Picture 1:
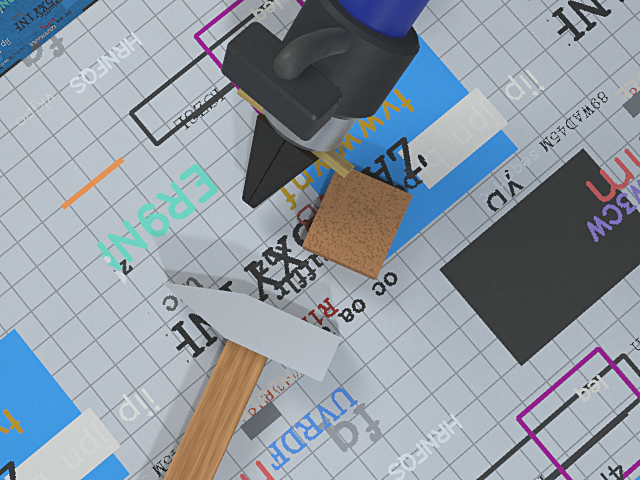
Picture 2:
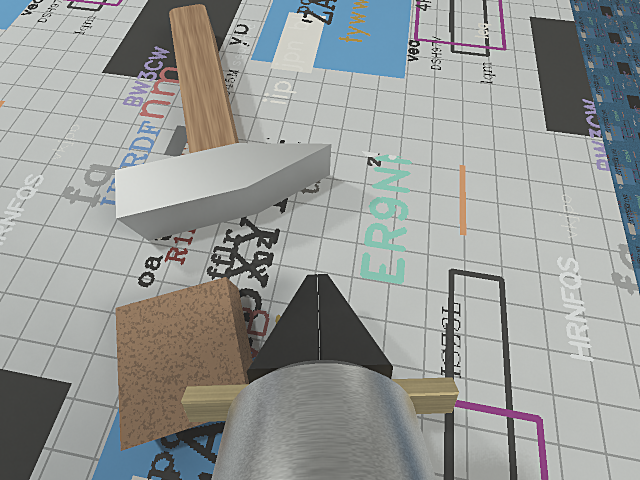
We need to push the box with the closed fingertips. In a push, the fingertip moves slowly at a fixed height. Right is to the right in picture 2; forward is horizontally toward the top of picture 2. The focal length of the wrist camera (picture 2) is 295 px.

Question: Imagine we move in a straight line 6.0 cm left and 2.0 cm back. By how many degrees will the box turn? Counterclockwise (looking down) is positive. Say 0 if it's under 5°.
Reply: 14
